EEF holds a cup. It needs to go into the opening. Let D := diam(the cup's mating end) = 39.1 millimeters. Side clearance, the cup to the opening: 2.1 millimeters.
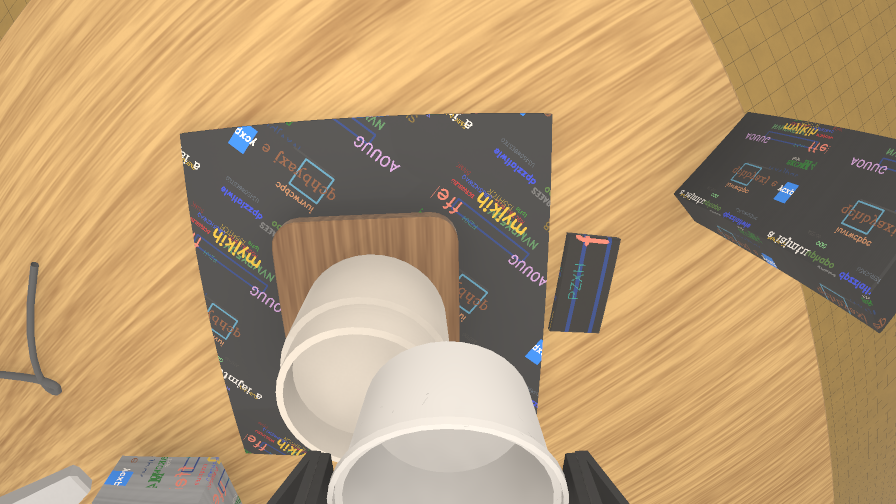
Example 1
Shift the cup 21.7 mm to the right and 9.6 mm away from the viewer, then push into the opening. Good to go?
Not yet. That move goes the wrong way. Swing the cup's rear end 4° to the right, pivoting on its leading end. Shift the cup 21.7 mm to the left and 9.6 mm away from the viewer. Then push it straight in.
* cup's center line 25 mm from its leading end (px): [448, 489]
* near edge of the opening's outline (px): [360, 334]
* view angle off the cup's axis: 37°
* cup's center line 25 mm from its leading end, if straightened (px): [456, 489]
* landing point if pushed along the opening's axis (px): [444, 378]
